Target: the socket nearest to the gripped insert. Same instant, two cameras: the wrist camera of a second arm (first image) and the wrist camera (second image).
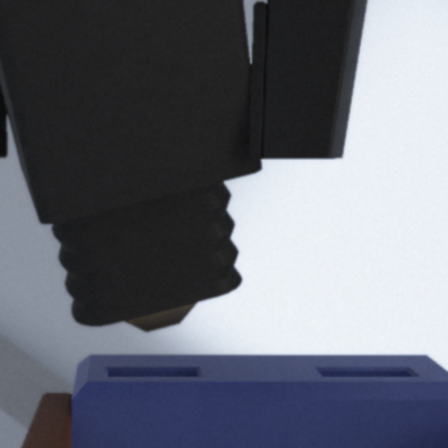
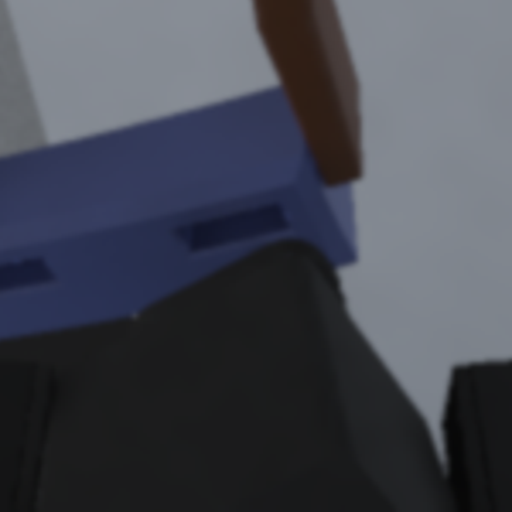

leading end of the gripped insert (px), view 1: [162, 326]
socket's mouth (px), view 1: [153, 371]
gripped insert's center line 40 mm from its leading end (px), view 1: [110, 48]
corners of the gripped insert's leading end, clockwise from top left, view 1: [144, 328], [177, 320], [179, 324], [146, 332]
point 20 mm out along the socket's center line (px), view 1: [154, 232]
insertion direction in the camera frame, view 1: [0.00, 0.96, 0.27]
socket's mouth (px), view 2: [233, 231]
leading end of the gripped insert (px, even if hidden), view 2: [232, 289]
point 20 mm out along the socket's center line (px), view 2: [229, 362]
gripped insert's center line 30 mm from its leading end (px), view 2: [248, 442]
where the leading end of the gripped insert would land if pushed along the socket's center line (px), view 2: [233, 252]
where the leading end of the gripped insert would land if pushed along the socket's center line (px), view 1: [161, 365]
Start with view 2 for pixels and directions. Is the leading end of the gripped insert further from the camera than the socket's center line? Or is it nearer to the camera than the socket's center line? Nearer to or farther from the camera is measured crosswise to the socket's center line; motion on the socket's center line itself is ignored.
further
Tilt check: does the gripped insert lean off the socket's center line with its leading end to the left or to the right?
left
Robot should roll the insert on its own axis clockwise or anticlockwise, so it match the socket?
clockwise
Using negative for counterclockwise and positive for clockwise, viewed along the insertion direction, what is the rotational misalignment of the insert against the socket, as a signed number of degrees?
-9°
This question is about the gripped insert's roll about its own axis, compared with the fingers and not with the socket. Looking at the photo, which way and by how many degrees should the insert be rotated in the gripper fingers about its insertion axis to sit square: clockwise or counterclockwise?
clockwise, 31°
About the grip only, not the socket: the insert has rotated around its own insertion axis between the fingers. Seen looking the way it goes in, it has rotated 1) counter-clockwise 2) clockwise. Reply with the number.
1
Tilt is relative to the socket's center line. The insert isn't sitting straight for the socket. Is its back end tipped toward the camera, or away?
Toward
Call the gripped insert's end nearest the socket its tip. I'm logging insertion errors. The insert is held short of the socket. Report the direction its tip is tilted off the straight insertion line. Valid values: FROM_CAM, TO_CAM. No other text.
FROM_CAM
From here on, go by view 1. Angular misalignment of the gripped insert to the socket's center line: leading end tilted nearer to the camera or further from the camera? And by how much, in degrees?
further, 16°
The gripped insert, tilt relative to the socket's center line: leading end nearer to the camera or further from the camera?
further
